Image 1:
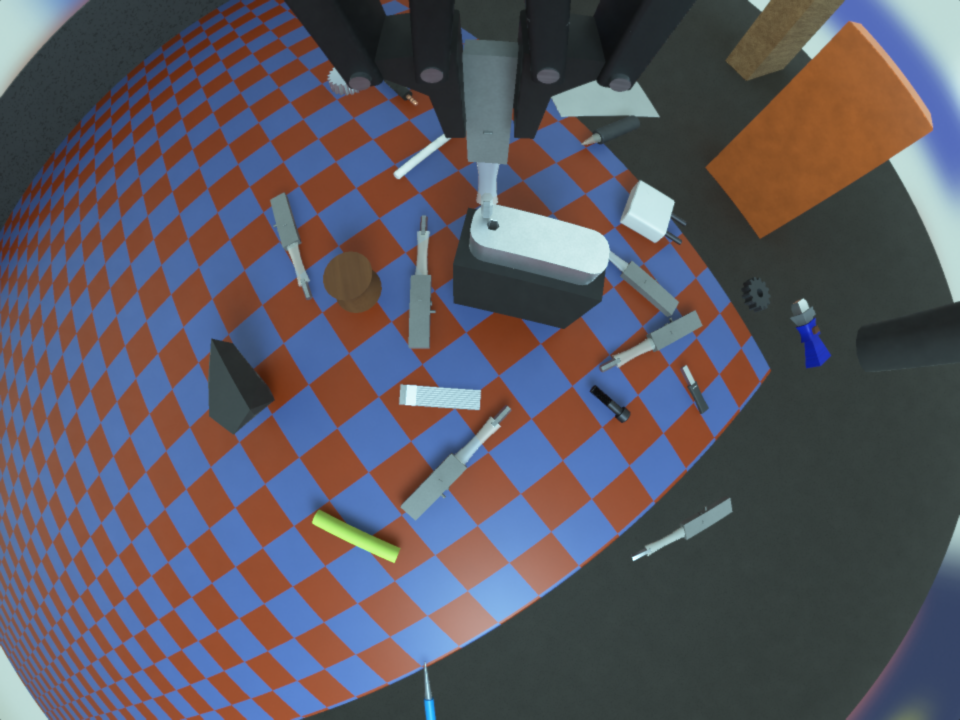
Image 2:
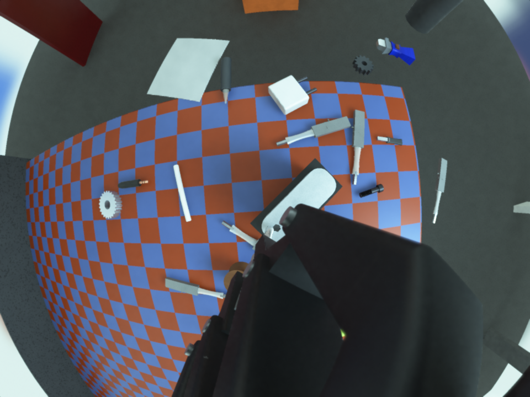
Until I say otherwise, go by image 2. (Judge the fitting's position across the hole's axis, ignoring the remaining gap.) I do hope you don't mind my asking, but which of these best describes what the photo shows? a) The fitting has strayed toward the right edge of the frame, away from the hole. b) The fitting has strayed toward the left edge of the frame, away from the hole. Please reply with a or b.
b

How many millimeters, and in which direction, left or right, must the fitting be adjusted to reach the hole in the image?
5.1 mm, right

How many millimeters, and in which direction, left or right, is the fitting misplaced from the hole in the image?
5.1 mm, left

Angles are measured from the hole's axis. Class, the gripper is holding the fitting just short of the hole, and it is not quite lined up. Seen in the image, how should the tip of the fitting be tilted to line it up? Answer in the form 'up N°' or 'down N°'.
down 4.6°

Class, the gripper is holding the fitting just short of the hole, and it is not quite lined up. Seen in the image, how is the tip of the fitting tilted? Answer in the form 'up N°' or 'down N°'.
up 4.6°
